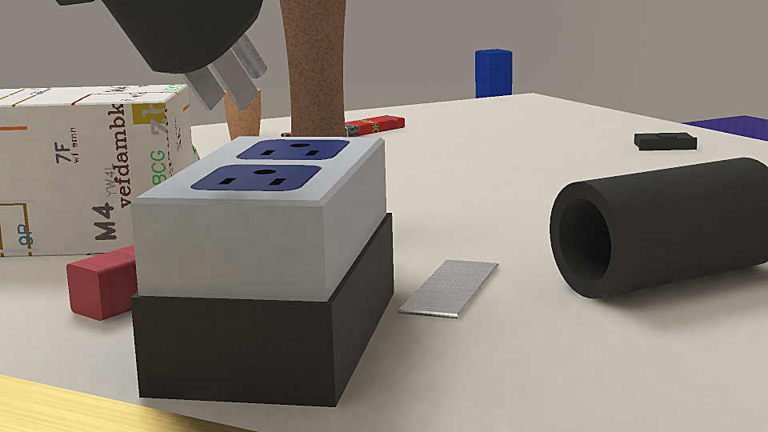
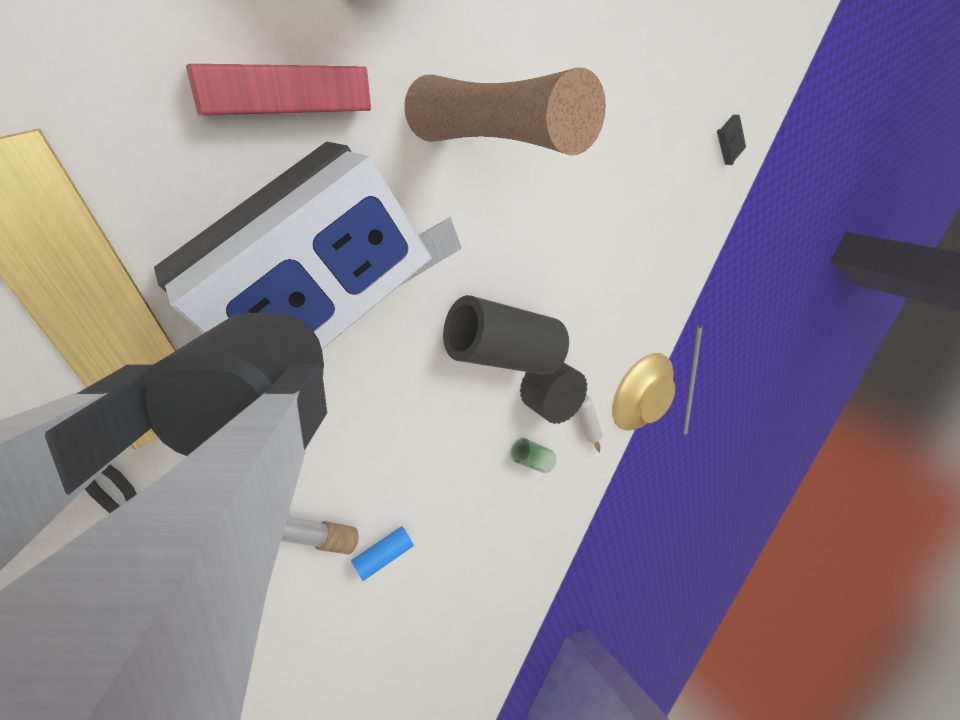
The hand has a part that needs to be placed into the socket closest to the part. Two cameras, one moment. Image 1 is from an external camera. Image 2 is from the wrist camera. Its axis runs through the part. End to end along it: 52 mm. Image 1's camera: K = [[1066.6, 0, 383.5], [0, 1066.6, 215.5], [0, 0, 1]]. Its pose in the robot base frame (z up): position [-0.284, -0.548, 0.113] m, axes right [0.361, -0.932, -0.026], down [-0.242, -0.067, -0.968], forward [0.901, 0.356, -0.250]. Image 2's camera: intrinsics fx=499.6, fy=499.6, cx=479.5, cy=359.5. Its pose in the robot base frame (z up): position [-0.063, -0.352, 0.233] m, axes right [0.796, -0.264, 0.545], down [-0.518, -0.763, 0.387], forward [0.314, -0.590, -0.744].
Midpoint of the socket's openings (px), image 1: (258, 176)
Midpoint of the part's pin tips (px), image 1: (245, 89)
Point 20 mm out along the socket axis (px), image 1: (253, 97)
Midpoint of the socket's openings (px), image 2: (283, 310)
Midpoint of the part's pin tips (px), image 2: (291, 337)
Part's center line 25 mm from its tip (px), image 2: (258, 367)
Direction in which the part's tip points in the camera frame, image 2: [0.00, -0.37, 0.93]
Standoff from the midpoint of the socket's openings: 22.4 mm
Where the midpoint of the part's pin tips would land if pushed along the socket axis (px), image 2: (274, 314)
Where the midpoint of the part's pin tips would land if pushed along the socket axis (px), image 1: (251, 179)
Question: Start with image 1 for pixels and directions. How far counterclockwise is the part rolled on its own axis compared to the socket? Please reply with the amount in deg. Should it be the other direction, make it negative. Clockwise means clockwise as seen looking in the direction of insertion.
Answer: -31
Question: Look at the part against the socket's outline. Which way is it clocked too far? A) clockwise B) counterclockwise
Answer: A
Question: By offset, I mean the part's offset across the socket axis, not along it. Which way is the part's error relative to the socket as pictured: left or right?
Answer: Left
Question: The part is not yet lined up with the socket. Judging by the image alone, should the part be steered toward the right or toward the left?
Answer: Toward the right
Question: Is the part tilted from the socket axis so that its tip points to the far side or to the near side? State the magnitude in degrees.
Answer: 19° to the far side
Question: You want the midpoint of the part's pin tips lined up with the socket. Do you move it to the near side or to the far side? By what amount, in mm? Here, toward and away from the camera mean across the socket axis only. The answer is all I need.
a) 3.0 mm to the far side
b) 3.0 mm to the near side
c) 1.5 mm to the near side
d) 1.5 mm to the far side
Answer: a
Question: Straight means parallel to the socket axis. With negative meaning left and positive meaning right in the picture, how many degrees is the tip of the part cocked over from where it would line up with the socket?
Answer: 28°
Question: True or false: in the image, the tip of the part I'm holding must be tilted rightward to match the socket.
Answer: False
